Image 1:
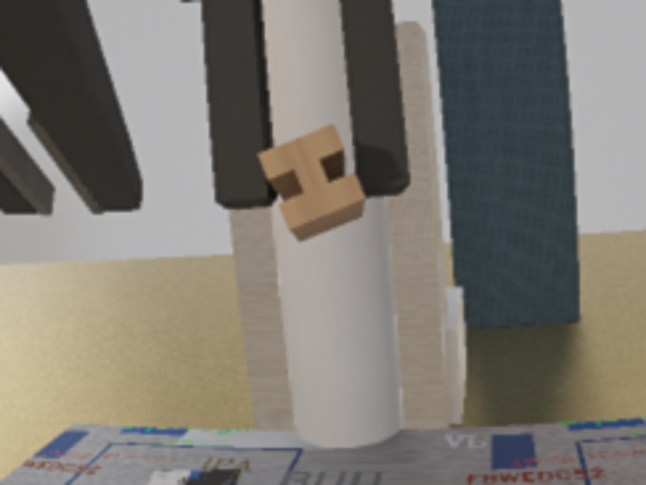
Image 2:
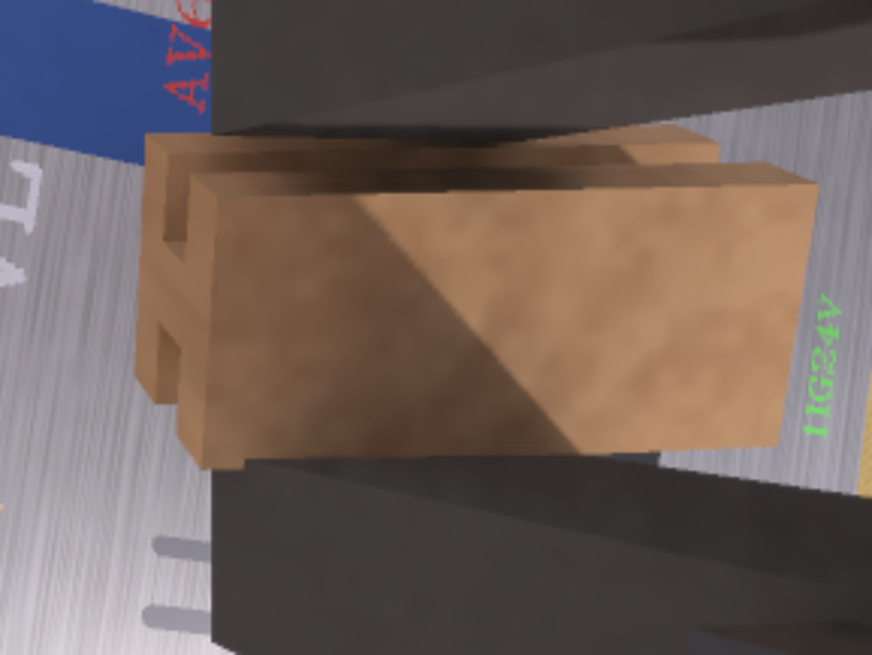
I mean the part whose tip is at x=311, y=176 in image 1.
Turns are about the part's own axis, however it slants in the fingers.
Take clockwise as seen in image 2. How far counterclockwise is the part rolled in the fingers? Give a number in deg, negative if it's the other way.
-17

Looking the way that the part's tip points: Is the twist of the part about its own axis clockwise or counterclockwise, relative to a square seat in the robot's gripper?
clockwise

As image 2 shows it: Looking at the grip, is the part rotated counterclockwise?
no

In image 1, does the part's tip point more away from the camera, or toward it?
toward

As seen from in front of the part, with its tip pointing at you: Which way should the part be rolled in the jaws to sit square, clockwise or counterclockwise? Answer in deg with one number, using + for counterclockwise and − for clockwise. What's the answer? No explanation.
-17
